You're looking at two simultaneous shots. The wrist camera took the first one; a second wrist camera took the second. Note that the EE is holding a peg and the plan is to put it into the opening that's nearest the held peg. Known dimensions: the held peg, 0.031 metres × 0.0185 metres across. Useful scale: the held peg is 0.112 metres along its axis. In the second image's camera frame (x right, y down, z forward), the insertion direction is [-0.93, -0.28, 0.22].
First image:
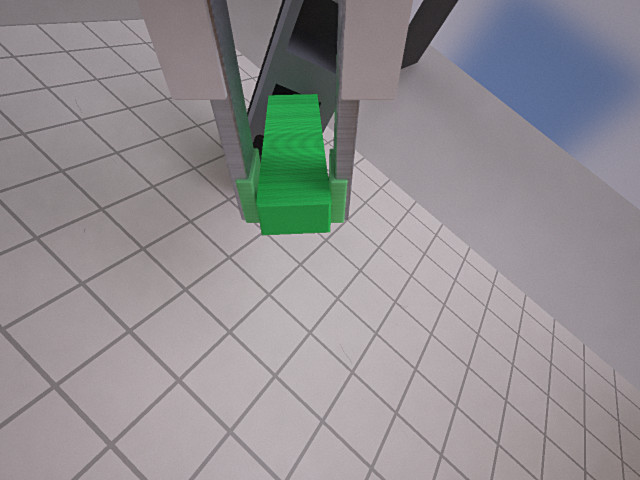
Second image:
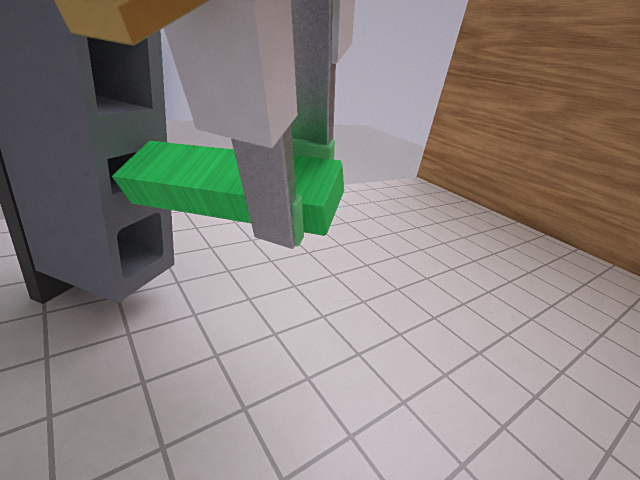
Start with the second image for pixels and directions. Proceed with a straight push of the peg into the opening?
No. Swing the peg's back end 7° toward the bottom of the picture and 3° further from the camera, pivoting on its tip. Turn it 24° clockwise, as seen from its back end. Then guide it straight in.
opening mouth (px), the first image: (293, 105)
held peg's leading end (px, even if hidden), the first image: (293, 108)
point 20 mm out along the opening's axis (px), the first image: (292, 122)
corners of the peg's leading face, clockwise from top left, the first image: (270, 96), (315, 95), (315, 119), (273, 120)
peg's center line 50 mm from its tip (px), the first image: (294, 146)
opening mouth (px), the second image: (134, 170)
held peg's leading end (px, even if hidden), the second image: (138, 171)
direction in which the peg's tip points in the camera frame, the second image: [-0.95, -0.16, 0.28]
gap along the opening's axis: 2.9 mm
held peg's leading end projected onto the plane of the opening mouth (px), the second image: (134, 170)
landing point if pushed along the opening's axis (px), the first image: (294, 105)
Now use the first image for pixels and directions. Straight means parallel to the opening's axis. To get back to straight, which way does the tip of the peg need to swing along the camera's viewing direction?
Toward the camera
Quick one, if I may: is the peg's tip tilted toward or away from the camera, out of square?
Away
